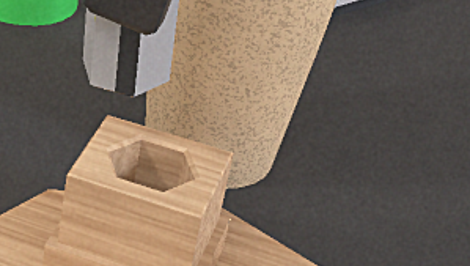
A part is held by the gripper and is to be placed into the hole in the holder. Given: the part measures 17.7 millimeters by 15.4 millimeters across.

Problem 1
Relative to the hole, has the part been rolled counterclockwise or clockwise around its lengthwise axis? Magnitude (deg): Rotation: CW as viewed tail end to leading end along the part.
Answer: Clockwise, 0.3°
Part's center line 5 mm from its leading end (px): [127, 52]
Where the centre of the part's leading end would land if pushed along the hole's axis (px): [112, 151]
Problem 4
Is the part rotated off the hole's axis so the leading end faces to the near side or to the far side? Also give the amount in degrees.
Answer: Far side, 4.9°
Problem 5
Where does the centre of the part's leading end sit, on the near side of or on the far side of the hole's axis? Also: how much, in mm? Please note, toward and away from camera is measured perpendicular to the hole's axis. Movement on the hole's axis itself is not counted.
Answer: Far side, 1.5 mm
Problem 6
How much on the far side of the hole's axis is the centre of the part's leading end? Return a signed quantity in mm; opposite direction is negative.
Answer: 1.5
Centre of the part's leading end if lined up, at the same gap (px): [165, 83]
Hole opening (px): [151, 162]
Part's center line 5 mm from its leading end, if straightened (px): [128, 51]
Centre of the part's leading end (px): [125, 73]
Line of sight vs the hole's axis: 55.3°
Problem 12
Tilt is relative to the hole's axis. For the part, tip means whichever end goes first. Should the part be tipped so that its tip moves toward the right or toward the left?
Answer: Its tip should move toward the left.
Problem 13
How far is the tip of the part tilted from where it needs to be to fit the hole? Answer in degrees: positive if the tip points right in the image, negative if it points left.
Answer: +2.8°
